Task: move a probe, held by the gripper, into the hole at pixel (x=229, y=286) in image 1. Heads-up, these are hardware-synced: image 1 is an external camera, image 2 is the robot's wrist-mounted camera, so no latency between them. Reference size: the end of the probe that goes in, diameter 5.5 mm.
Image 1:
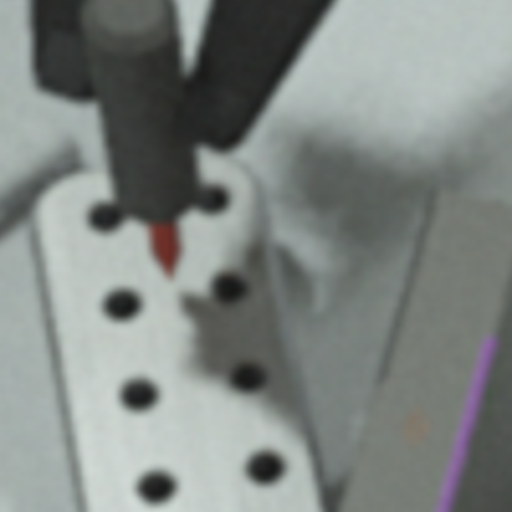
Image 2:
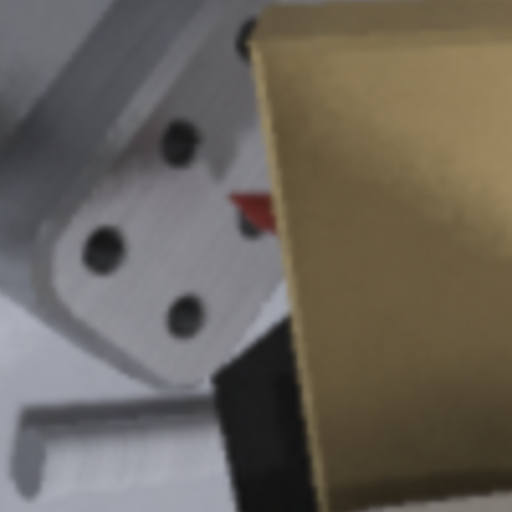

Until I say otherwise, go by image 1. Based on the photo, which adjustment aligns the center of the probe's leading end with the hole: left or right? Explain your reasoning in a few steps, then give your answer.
Tip at [170, 279], hole at [229, 286]
Gap along the axis ≈ 2.8 mm
Pushed straight in, it lands at [172, 288]
Its miss has a component of 57.1 px left
Scale that way ≈ 6.21 px/mm
Offset = 57.1 / 6.21 = 9.2 mm
Answer: right
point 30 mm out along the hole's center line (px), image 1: [215, 178]
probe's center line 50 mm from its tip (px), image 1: [142, 94]
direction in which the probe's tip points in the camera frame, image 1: [0.00, 0.48, 0.88]
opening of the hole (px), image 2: [183, 143]
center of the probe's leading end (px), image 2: [230, 196]
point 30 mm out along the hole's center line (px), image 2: [336, 200]
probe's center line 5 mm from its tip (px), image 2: [253, 205]
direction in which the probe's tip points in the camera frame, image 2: [-0.75, -0.32, 0.57]
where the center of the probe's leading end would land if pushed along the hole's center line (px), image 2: [217, 191]
